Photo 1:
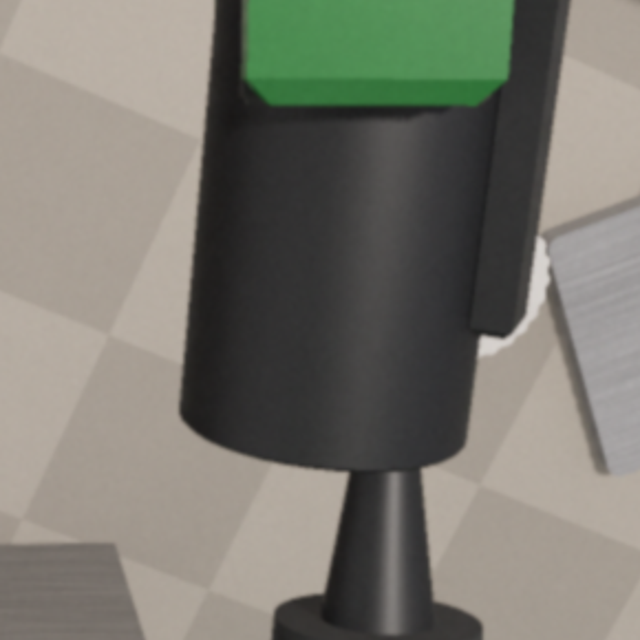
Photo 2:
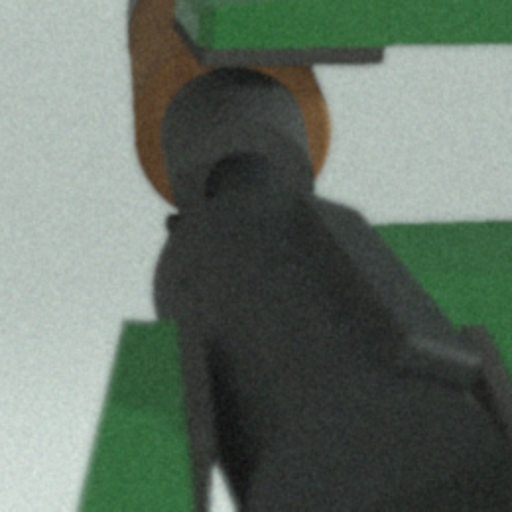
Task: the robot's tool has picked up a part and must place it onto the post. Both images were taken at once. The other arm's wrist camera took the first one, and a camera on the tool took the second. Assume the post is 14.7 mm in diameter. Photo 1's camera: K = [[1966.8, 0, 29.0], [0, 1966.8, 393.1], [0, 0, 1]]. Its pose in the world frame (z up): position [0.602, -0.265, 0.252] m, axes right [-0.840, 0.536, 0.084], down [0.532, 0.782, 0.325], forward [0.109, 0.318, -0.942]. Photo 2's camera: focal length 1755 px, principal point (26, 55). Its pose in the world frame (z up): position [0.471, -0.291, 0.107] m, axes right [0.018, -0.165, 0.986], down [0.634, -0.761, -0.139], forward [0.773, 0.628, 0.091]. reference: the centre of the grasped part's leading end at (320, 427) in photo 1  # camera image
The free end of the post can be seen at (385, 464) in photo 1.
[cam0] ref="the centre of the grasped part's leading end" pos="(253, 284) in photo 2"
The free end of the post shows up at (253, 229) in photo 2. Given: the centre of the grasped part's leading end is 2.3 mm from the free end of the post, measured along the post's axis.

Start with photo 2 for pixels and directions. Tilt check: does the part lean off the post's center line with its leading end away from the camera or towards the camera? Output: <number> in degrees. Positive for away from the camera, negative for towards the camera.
1

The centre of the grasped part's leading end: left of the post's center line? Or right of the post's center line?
Left

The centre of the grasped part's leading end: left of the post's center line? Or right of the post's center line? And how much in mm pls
Left, 1.0 mm

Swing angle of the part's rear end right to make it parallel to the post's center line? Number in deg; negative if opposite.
-8

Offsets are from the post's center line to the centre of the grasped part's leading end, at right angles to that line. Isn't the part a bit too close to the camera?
No

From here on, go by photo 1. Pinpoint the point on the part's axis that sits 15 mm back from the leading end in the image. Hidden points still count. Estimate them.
(347, 192)

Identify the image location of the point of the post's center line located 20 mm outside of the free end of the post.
(403, 145)

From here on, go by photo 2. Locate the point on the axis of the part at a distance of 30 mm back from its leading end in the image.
(343, 440)

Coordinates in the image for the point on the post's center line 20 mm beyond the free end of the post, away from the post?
(275, 327)

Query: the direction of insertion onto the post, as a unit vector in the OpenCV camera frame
[0.04, -0.28, 0.96]

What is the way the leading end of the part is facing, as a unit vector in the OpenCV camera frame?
[-0.09, -0.24, 0.97]

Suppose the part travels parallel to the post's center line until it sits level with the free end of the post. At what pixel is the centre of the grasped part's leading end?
(251, 273)

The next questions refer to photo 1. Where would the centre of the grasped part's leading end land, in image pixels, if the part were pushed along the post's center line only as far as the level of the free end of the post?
(319, 462)
